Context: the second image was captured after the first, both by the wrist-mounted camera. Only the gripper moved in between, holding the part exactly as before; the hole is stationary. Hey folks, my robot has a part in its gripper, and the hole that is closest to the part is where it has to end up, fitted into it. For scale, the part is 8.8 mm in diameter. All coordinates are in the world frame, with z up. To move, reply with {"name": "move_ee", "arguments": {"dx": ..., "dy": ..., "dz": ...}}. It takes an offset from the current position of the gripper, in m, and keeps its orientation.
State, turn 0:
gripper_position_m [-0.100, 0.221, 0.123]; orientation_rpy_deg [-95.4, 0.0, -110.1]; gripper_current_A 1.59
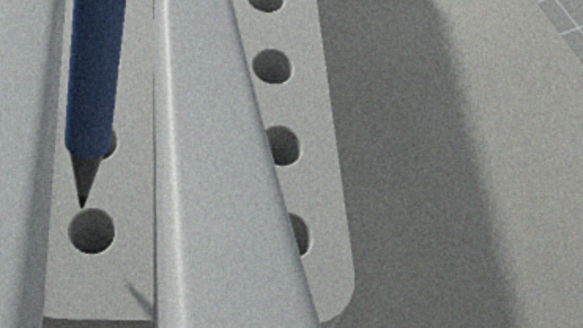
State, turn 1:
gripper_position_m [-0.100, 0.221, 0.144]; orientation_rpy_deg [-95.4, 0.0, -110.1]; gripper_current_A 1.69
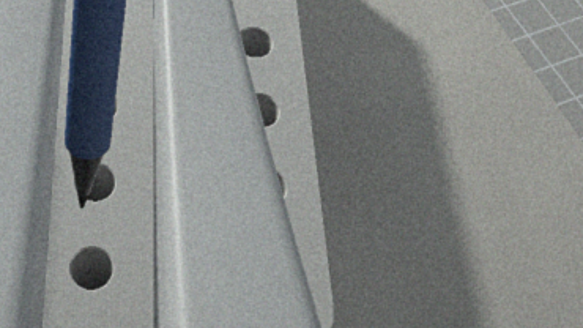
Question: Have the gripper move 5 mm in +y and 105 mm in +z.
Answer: {"name": "move_ee", "arguments": {"dx": 0.000, "dy": 0.005, "dz": 0.105}}
